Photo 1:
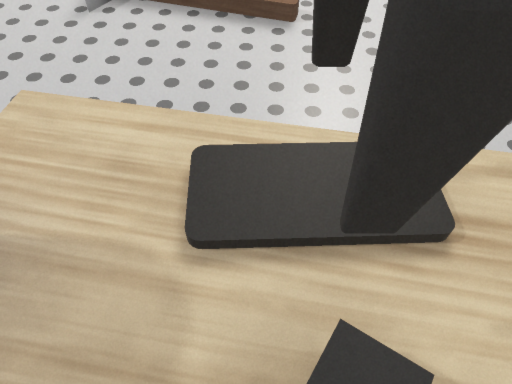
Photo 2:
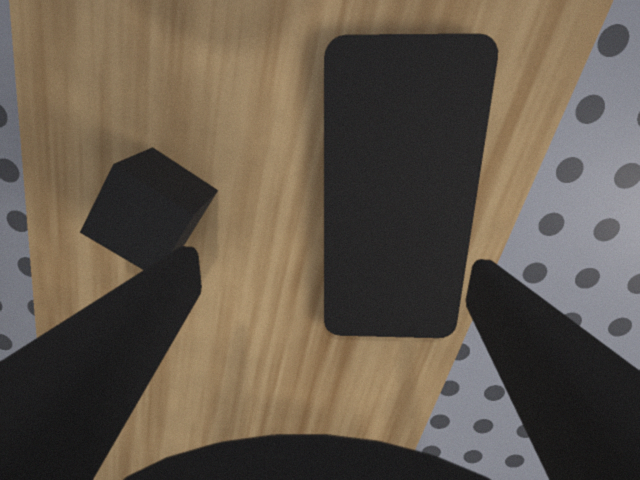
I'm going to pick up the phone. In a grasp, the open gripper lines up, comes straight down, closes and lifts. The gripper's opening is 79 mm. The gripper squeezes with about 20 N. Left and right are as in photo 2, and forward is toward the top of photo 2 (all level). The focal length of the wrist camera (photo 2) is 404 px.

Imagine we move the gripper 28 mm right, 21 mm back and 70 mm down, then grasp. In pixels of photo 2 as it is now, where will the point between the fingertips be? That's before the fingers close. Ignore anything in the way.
[394, 246]

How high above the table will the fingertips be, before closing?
5 mm

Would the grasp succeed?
Yes

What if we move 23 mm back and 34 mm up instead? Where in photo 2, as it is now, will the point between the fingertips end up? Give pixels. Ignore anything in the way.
[328, 429]

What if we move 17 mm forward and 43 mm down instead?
[335, 182]

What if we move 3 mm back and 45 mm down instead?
[335, 228]

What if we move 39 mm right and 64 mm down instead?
[424, 208]
